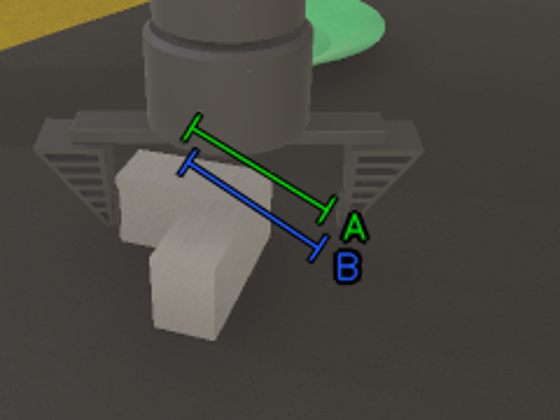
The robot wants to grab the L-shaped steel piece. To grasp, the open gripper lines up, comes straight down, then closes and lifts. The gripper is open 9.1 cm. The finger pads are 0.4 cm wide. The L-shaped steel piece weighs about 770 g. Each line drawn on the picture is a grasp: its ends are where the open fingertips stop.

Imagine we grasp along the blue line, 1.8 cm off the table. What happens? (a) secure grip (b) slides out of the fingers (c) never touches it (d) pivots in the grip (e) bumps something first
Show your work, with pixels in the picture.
Open fingertips: (188, 162) and (318, 248)
Way in: clear.
The fingers overlap it by 1.6 cm from their tips.
They meet a corner or a slope.
That's too steep for friction to hold.
Answer: b
